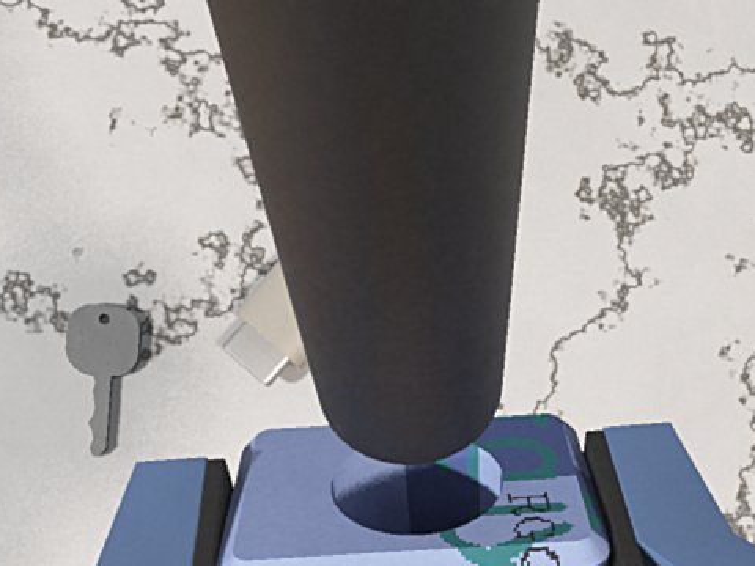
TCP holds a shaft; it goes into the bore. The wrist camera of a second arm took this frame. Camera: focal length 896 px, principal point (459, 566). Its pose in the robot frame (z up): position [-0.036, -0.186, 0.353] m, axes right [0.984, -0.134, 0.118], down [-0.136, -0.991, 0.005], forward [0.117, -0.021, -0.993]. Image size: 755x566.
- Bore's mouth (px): (417, 481)
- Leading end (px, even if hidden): (411, 392)
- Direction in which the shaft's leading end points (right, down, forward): [0.00, 0.34, 0.94]
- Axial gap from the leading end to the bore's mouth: 10 mm
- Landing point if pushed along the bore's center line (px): (417, 481)
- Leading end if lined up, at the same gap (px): (410, 393)
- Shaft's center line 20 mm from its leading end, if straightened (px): (395, 171)

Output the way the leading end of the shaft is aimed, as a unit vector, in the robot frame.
[0.06, -0.35, -0.93]

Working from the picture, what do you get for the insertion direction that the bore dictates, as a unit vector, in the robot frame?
[0.00, -0.76, -0.65]

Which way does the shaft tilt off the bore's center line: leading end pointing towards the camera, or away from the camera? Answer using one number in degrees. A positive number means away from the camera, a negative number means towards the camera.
29

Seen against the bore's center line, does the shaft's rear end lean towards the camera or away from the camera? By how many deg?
29 deg towards

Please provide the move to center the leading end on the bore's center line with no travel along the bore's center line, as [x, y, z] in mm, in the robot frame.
[0.0, 0.0, 0.0]

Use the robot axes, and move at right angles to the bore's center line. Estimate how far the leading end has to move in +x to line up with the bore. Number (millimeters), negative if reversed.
0
